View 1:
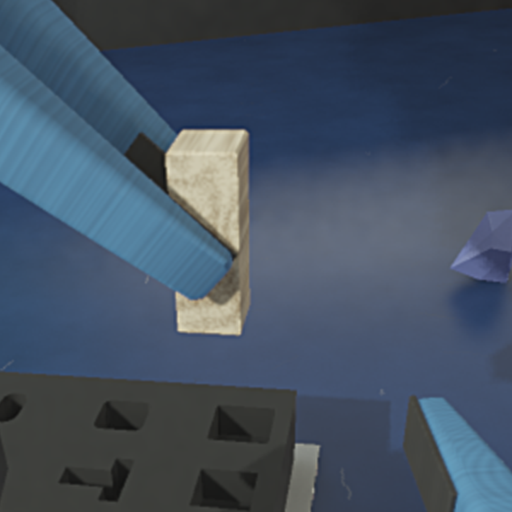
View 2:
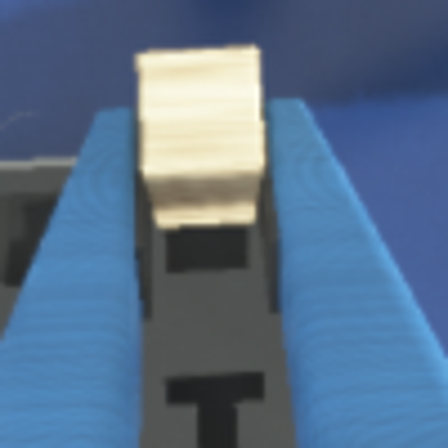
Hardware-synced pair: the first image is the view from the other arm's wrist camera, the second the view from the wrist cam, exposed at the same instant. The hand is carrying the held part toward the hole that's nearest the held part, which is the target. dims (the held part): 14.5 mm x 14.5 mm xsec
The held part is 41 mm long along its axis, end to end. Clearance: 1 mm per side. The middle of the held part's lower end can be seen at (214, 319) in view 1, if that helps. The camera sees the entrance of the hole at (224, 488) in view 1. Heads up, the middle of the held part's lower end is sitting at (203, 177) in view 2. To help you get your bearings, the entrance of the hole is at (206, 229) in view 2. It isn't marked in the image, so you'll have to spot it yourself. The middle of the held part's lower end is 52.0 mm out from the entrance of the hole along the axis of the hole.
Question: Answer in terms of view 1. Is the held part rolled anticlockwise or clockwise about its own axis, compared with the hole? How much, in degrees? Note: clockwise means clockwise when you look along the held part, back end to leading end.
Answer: 0 degrees

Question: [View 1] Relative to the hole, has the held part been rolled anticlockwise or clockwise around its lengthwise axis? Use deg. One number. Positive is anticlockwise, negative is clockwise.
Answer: 0

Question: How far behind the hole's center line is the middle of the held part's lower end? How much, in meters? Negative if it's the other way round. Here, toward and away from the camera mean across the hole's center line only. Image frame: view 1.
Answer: 0.0001

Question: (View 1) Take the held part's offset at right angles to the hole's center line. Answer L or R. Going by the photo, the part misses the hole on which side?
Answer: L

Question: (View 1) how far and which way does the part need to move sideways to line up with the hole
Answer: 0.8 mm right
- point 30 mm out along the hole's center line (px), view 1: (221, 397)
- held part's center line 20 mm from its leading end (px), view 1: (211, 238)
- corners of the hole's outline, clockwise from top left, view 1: (200, 468), (258, 472), (249, 511), (189, 505)
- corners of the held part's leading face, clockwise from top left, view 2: (158, 138), (244, 133), (249, 218), (162, 222)
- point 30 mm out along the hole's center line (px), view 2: (204, 200)
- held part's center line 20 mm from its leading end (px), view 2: (201, 147)
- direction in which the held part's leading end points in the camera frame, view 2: [0.03, 0.17, 0.98]
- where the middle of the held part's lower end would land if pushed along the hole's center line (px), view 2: (206, 233)
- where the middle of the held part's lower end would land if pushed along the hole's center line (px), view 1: (221, 488)
